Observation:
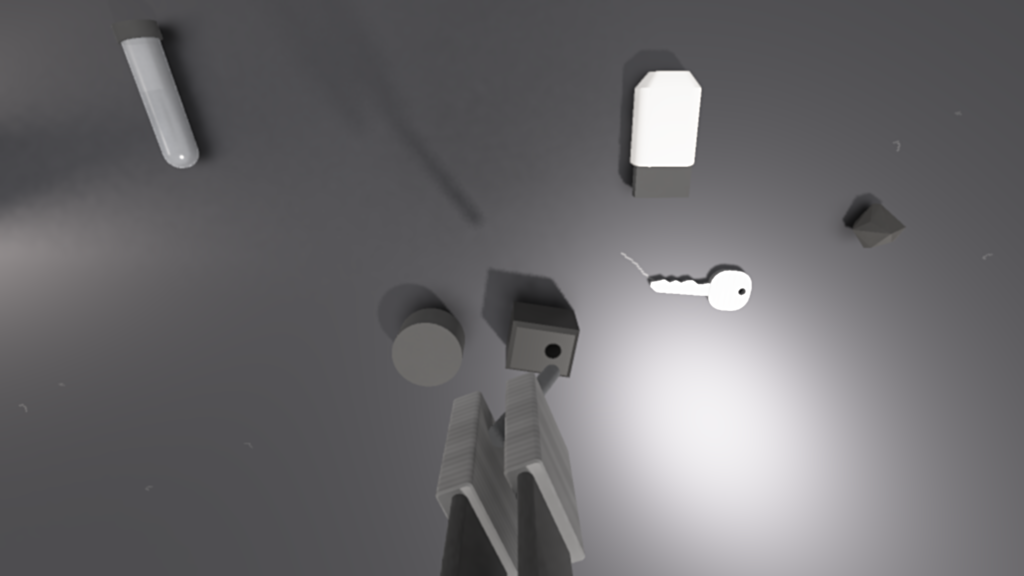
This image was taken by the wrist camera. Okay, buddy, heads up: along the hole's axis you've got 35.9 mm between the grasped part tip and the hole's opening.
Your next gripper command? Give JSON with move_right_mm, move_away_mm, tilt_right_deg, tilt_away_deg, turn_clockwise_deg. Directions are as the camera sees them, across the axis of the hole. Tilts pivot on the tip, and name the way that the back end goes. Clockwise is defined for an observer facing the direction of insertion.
{"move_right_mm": 1.7, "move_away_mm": 9.2, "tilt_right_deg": 12, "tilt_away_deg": 17, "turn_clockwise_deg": 0}
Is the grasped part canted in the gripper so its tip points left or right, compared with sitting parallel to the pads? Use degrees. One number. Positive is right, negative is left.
8.0
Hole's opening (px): (553, 351)
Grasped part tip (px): (552, 372)
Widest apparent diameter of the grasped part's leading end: 16 px
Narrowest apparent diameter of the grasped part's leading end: 15 px
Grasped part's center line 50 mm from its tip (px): (519, 412)
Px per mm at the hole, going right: 2.3
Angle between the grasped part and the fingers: 20.8 degrees
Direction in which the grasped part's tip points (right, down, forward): [0.25, -0.07, 0.97]
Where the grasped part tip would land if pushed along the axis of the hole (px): (546, 332)
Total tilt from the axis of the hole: 20.8 degrees
